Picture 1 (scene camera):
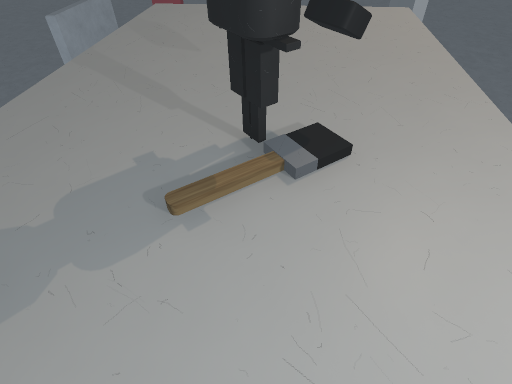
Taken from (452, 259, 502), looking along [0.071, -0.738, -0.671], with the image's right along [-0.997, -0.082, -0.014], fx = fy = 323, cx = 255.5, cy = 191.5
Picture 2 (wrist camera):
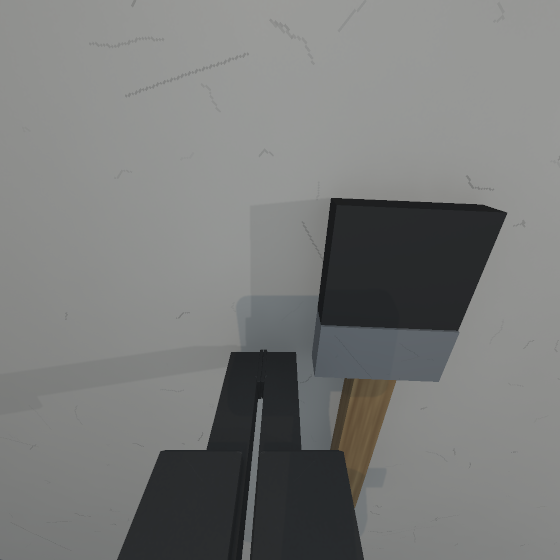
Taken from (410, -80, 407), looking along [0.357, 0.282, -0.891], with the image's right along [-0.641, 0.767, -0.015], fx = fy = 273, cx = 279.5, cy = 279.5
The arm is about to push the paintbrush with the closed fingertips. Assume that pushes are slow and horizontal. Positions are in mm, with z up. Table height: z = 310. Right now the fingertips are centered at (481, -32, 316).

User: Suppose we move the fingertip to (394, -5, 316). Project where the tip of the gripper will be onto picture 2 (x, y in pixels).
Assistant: (475, 254)

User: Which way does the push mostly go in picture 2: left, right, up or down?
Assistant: right

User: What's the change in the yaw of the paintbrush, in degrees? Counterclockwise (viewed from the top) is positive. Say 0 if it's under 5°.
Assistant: -29

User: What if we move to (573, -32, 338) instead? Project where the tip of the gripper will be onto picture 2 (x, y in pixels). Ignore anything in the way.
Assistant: (143, 499)
